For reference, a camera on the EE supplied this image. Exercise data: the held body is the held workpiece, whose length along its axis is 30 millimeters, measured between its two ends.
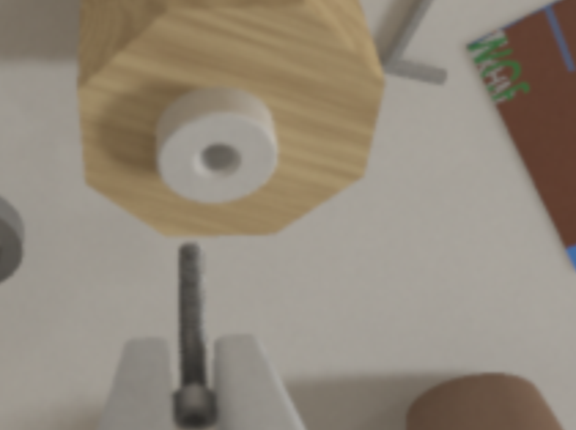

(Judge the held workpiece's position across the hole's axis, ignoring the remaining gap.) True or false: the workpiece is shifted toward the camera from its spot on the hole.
False
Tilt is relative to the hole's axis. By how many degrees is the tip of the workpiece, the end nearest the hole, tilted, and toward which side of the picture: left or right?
2° to the right
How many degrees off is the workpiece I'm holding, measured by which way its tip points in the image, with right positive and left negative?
2°
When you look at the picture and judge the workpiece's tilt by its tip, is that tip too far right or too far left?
The tip is too far right.
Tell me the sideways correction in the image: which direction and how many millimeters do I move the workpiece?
Right, 5.2 mm
